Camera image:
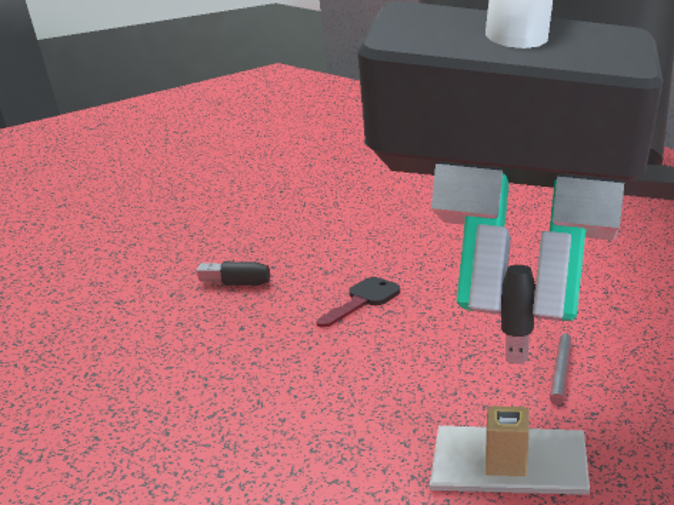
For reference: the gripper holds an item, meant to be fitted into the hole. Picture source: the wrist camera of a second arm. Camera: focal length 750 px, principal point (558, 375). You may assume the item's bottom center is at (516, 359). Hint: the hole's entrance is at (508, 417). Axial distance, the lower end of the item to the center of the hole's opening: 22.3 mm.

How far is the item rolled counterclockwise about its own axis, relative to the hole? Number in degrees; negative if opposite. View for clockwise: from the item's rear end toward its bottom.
-6
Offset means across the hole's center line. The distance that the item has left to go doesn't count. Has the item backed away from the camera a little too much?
Yes
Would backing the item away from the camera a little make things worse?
Yes
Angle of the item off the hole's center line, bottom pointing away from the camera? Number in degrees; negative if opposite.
-5
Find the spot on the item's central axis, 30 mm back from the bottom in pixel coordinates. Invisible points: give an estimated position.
(518, 281)
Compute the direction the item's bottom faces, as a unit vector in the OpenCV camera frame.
[-0.05, 0.87, 0.49]
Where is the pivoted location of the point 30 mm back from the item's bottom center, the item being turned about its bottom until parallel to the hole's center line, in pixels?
(519, 285)
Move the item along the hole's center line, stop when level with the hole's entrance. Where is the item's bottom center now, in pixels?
(514, 408)
